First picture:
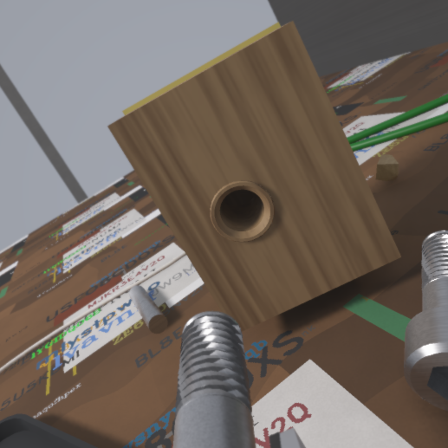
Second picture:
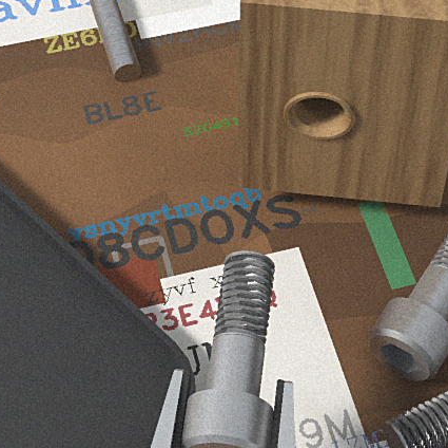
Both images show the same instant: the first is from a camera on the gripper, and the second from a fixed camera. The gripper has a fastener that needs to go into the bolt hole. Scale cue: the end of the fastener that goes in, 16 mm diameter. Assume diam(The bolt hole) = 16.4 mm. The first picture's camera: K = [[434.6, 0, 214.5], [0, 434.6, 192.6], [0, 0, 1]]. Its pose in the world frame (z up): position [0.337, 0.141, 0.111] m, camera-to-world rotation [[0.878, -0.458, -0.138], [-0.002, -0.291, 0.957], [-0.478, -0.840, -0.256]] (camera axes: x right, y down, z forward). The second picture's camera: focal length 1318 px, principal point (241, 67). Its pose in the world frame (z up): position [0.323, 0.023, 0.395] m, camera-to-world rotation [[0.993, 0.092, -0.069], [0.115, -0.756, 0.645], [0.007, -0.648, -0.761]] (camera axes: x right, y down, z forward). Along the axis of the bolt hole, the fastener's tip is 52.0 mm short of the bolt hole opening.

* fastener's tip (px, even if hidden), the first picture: (211, 335)
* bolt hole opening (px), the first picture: (242, 212)
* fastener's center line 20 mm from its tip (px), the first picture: (213, 395)
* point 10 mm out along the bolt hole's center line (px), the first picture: (244, 222)
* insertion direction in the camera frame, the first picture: [0.00, -0.29, 0.96]
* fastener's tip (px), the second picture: (250, 262)
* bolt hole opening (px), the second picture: (319, 117)
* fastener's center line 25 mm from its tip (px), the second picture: (240, 337)
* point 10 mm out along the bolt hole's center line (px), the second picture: (316, 142)
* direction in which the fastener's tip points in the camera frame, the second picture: [0.12, -0.79, 0.60]
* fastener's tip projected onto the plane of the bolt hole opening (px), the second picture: (267, 128)
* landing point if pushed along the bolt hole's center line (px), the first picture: (212, 250)
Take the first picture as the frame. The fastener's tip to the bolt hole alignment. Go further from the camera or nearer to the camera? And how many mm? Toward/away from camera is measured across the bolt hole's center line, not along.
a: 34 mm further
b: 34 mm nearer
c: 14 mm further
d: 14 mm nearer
d
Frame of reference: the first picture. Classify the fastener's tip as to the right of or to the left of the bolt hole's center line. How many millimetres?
12 mm left
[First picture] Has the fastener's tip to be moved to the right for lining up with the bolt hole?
yes
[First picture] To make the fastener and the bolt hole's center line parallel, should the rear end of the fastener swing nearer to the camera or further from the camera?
nearer
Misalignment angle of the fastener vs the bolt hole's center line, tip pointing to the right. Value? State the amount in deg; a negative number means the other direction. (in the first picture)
-1
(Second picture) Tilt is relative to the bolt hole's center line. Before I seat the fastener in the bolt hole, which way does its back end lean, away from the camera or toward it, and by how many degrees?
Away from the camera, by 3 degrees.
